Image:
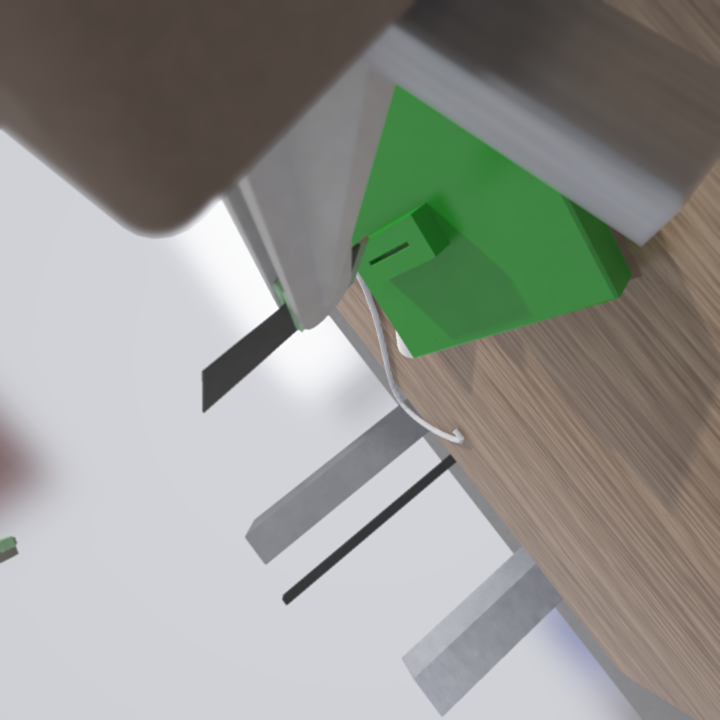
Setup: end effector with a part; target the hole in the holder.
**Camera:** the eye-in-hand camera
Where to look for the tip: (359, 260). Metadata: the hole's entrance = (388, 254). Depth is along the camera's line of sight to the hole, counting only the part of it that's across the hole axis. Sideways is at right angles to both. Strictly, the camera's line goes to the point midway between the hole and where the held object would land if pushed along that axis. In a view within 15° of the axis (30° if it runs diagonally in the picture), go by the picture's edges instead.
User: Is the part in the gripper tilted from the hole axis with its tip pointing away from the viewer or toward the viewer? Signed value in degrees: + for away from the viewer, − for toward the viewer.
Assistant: -4

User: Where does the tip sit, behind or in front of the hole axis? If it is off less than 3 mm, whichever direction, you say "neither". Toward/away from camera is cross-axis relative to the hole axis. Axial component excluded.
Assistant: in front

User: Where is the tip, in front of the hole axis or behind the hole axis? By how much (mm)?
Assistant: in front, 16.5 mm

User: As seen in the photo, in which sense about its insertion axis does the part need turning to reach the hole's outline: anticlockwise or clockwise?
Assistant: clockwise

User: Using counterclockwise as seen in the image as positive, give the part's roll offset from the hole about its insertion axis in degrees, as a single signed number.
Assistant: 29

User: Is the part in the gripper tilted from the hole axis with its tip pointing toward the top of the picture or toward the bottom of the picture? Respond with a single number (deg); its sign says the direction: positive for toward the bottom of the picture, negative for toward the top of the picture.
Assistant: -2

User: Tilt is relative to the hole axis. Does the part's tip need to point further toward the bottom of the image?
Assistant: Yes
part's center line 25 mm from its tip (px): (301, 309)
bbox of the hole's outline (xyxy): [368, 242, 409, 266]
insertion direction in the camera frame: [0.56, -0.55, 0.61]
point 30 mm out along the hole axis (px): (335, 298)
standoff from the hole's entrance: 28.6 mm
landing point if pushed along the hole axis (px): (411, 219)
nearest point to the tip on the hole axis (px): (338, 295)
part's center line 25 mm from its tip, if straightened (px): (303, 304)
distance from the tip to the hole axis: 17.0 mm
